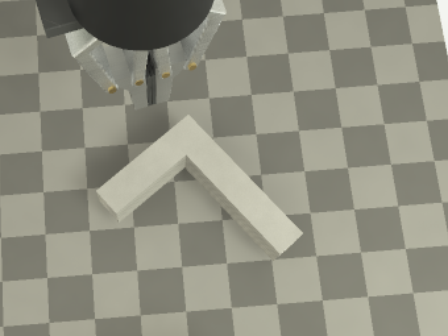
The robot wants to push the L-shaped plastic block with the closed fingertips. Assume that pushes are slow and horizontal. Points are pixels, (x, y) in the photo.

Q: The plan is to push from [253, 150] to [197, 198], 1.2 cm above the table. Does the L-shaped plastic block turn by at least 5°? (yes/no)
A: yes
